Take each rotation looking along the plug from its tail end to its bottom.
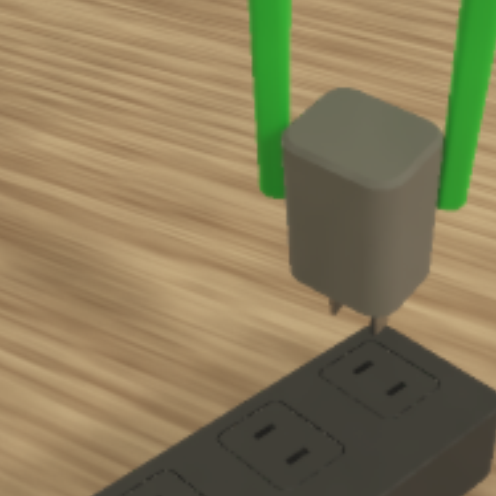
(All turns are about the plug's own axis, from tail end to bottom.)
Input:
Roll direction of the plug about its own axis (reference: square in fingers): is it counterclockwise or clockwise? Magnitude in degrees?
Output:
Clockwise, 31°
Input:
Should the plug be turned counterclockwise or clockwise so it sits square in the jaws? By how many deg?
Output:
Counterclockwise, 31°
